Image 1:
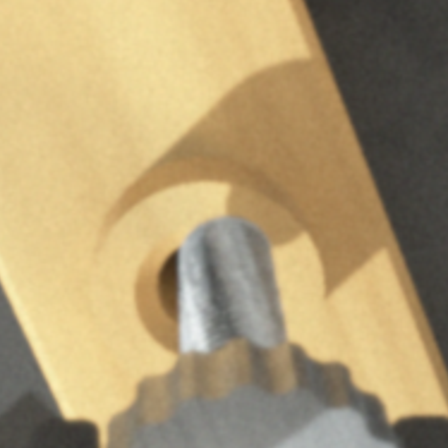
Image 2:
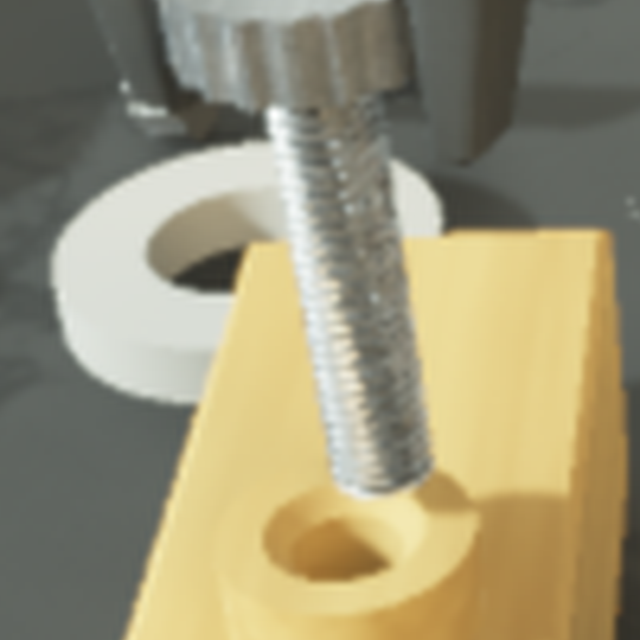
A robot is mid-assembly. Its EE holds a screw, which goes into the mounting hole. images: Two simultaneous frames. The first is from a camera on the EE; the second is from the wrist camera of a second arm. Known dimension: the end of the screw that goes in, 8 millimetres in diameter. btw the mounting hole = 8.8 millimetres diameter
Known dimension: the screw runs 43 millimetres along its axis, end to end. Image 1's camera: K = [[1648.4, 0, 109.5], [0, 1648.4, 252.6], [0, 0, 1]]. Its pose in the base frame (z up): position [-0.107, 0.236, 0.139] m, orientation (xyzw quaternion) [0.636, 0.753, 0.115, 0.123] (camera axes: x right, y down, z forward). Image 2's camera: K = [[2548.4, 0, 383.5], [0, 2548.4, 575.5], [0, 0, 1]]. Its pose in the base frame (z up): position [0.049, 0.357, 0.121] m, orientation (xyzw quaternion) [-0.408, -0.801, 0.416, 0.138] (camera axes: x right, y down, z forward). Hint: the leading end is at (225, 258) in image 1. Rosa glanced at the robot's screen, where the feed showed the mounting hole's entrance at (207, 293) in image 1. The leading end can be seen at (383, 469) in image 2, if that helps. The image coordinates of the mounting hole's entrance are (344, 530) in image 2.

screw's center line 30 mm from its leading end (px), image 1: (244, 426)

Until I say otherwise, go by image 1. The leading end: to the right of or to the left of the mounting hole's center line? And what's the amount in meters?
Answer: right, 0.002 m

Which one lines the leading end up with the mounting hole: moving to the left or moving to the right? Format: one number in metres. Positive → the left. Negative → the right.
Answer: 0.002
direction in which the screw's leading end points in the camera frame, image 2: [0.13, 0.75, 0.65]
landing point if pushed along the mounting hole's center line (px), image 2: (388, 502)

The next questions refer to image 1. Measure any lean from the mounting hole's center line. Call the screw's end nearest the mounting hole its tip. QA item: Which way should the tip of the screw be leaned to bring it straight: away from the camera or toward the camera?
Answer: The tip should be leaned 2° away from the camera.

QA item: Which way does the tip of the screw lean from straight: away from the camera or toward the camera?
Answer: The tip leans 2° toward the camera.

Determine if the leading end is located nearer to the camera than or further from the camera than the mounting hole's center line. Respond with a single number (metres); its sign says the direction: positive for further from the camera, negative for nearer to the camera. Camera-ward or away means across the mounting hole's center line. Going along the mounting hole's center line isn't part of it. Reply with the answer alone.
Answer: -0.004

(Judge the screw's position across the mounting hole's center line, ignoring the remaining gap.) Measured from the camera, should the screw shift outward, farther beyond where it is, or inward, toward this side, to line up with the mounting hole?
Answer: Outward
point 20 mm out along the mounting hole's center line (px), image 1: (211, 388)
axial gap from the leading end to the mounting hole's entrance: 0.003 m
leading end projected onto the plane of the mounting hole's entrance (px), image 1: (224, 245)
